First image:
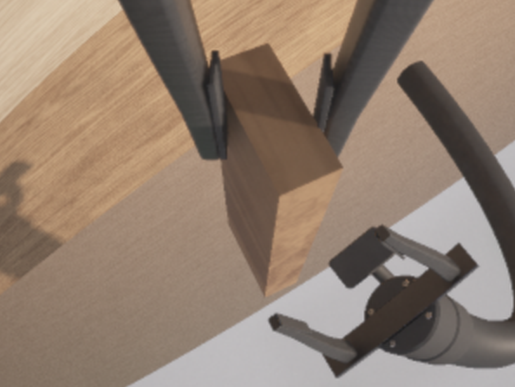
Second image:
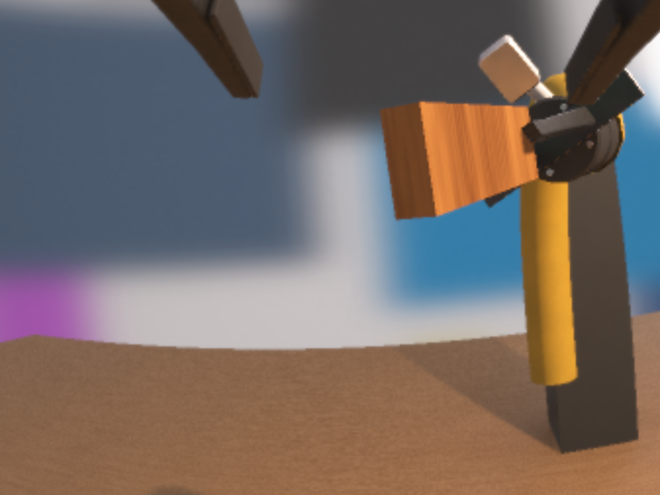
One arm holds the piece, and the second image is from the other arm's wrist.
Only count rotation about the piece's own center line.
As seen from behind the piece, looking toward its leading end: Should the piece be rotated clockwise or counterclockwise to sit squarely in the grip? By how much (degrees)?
27 degrees clockwise
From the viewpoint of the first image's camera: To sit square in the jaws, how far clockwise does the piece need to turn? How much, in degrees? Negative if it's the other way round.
27
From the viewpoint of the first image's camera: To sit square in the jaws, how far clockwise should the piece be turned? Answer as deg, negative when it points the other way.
27
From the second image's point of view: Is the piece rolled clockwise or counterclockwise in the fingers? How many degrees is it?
27 degrees clockwise
